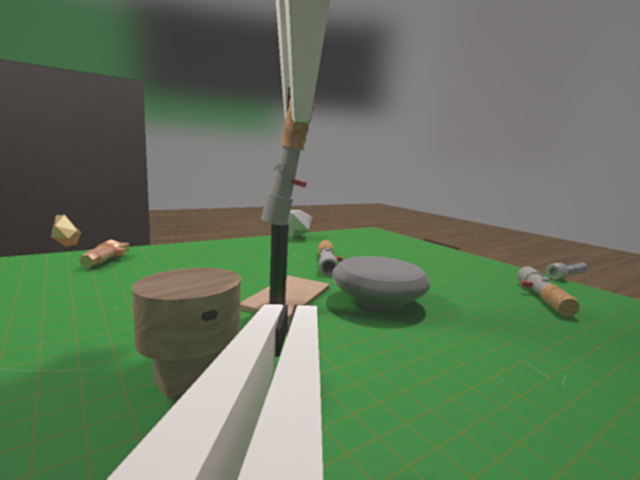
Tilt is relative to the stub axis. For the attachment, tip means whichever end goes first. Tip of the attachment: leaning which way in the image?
Left
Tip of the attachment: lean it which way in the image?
Right
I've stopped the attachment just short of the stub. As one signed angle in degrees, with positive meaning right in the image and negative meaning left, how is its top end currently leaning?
11°
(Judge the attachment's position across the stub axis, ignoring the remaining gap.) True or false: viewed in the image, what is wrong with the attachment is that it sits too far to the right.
False
